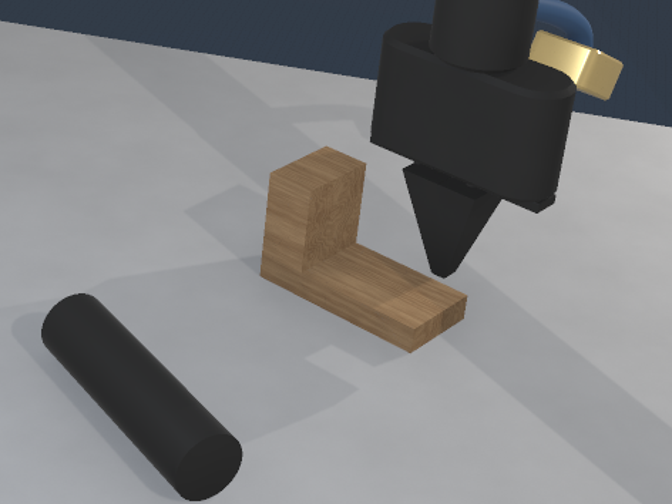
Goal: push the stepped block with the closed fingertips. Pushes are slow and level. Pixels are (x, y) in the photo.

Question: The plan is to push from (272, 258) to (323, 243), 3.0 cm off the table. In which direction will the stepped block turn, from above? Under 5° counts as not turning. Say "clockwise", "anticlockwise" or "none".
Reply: none
